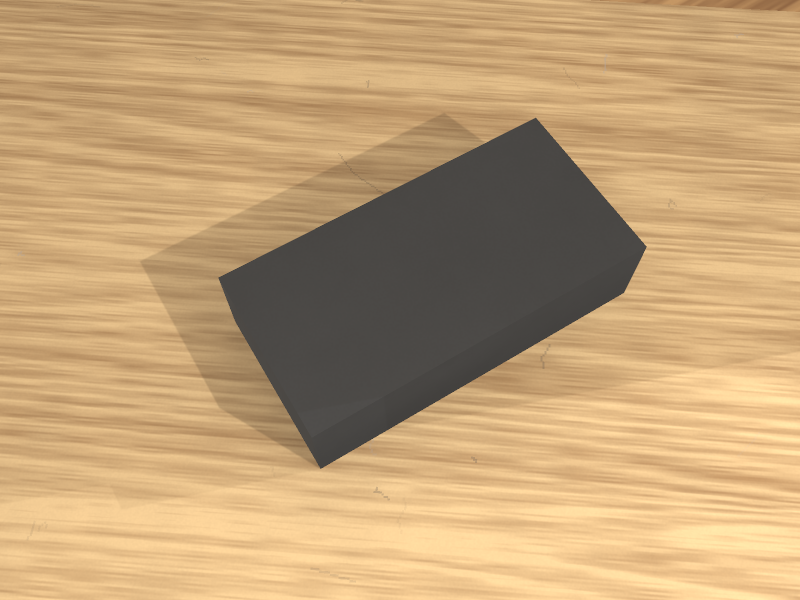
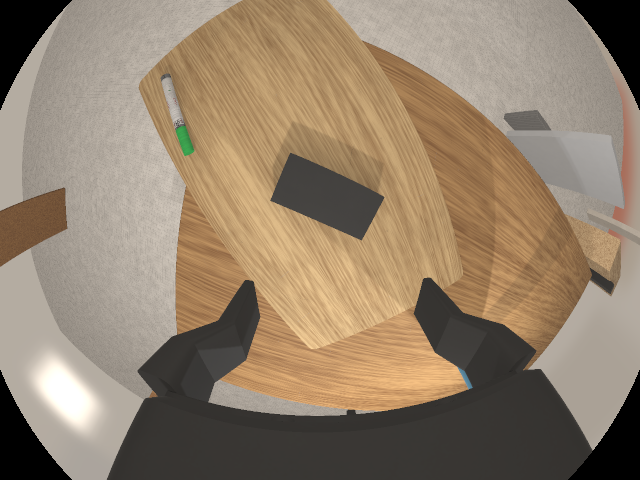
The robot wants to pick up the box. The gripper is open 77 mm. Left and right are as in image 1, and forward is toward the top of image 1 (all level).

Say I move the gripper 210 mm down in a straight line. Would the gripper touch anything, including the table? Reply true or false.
true
